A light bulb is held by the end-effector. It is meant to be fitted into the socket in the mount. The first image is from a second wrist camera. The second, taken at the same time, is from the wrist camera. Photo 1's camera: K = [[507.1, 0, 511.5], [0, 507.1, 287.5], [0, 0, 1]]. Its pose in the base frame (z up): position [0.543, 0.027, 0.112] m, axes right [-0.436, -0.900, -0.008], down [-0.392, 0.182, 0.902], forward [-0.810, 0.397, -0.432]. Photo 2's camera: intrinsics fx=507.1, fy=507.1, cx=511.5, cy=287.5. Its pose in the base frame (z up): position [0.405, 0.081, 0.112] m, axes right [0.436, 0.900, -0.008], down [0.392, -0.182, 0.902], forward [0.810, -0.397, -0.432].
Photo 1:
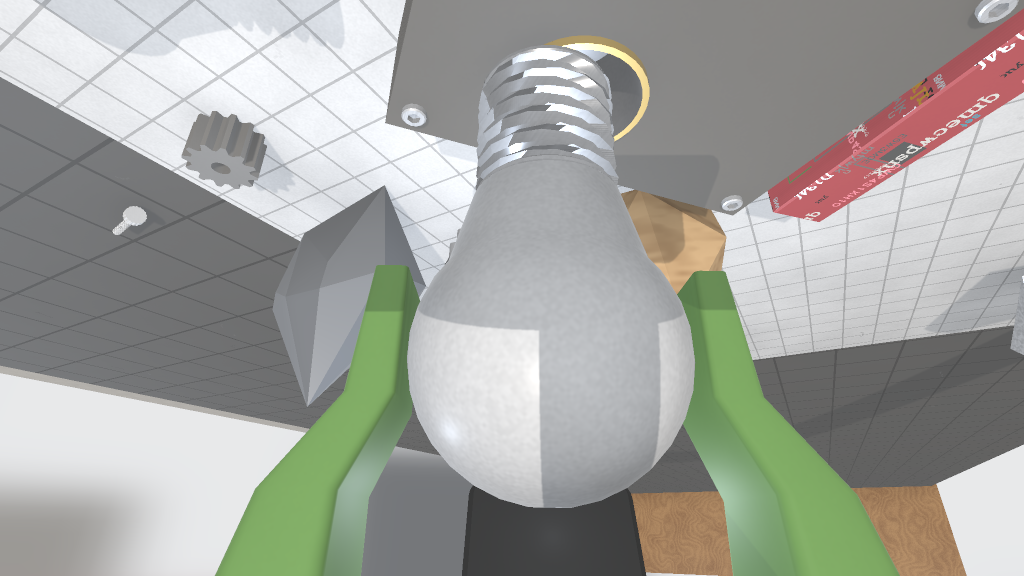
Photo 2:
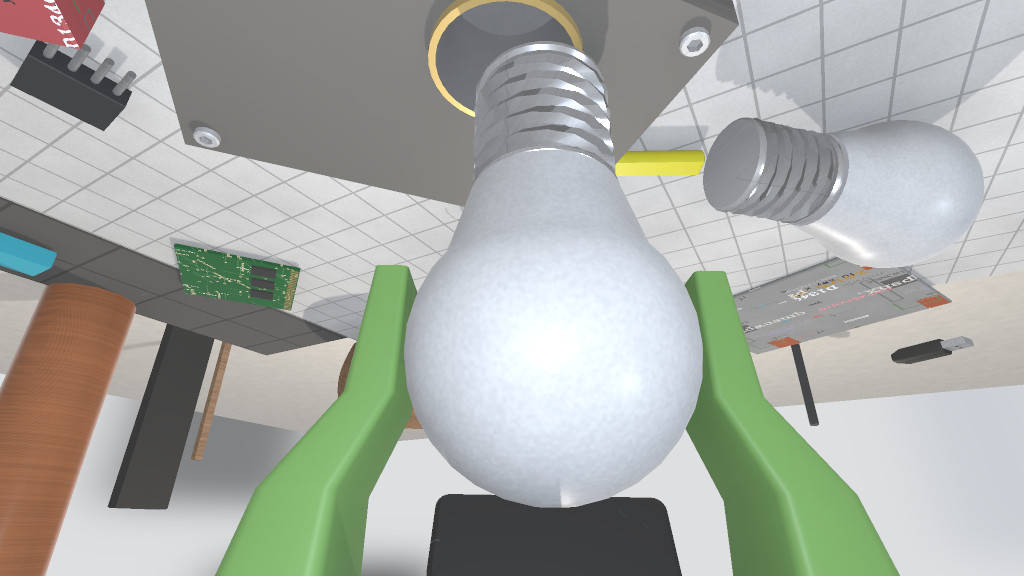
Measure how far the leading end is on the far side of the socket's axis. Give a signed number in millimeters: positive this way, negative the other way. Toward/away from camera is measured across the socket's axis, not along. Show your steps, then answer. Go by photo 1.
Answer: Photo 1: leading end at [544, 95], socket at [576, 104]
Photo 2: leading end at [540, 94], socket at [505, 67]
Let g be the gap along the axis, d the offset away from photo 1's camera, and s the offset to the right in photo 1
s ≈ -6.3 mm
In photo 1 it looks -2.3 mm out along the axis: 0.71 g + 0.71 d + 0.03 s = -2.3
In photo 2 it looks 4.8 mm out along the axis: 0.65 g - 0.75 d + 0.11 s = 4.8
Solving: g = 2.3 mm, d = -5.3 mm
Answer: -5.3
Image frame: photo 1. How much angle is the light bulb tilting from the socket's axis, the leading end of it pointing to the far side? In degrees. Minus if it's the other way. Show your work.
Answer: Leading end at [544, 95]
50 mm back along its center line: [547, 335]
If it were straight, that would be at [551, 333]
The difference has a component of 2.8 px to the far side
At about 2.25 px/mm, that's 2.8 / 2.25 = 1.2 mm
Its tail end leans asin(1.2 / 50) = 1° that way, so its leading end points to the near side
Answer: -1
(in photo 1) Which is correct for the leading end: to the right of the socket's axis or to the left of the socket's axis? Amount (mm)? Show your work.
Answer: Leading end at [544, 95], socket at [576, 104]
Gap along the axis ≈ 2.3 mm
Pushed straight in, it lands at [544, 87]
Its miss has a component of 31.0 px left
Scale that way ≈ 4.94 px/mm
Offset = 31.0 / 4.94 = 6.3 mm
Answer: left, 6.3 mm
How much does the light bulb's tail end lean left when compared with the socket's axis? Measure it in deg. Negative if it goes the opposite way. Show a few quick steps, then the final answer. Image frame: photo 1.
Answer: Leading end at [544, 95]
50 mm back along its center line: [547, 335]
If it were straight, that would be at [551, 333]
The difference has a component of 3.7 px left
At about 6.4 px/mm, that's 3.7 / 6.4 = 0.6 mm
Its tail end leans asin(0.6 / 50) = 1° that way, so its leading end points right
Answer: 1
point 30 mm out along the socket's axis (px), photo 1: [584, 227]
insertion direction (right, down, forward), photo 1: [0.01, -0.90, 0.43]
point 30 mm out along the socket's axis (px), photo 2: [503, 196]
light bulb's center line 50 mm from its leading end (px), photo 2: [549, 329]
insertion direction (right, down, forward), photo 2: [0.01, -0.90, 0.43]
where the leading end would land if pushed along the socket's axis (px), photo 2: [540, 86]
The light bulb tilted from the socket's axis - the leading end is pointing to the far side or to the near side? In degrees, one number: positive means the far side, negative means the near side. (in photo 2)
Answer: 1
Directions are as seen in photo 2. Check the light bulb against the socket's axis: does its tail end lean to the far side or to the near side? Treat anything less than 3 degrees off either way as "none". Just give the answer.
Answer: none
